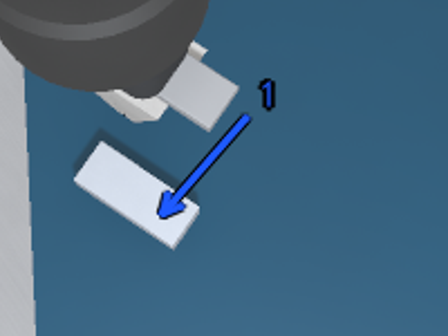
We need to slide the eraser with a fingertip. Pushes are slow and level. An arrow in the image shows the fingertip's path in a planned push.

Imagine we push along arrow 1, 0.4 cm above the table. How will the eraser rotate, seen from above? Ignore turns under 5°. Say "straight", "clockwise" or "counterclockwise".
clockwise
